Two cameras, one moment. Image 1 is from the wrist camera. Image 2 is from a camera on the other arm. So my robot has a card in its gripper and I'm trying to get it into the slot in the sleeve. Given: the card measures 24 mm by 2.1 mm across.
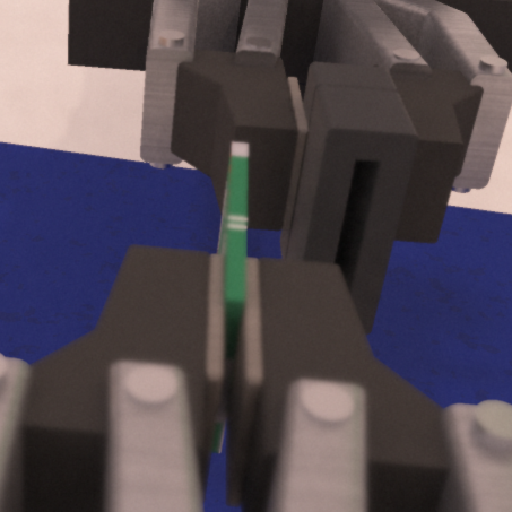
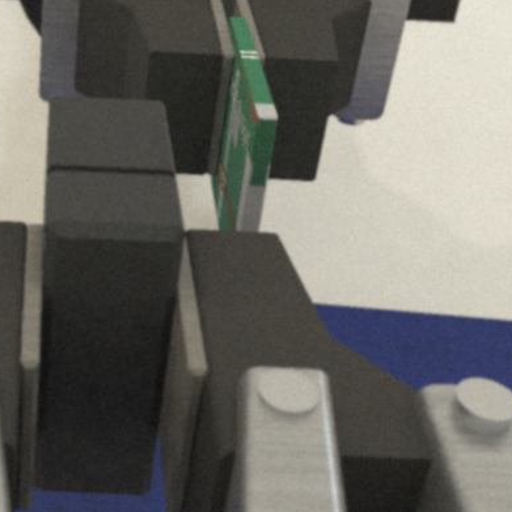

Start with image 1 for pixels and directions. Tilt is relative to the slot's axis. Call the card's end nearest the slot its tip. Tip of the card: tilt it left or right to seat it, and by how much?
Left by 3°
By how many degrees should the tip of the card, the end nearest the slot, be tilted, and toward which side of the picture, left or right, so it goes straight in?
3° to the left
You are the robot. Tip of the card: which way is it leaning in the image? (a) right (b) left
a
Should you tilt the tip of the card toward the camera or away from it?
away
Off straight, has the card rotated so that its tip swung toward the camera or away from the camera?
Toward the camera
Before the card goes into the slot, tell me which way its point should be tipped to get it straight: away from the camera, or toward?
Away
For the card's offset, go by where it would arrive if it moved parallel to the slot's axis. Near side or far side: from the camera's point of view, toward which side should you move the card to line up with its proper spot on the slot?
Far side
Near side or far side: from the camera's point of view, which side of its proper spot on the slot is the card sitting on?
Near side
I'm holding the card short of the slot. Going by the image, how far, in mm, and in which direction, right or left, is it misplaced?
16 mm, left
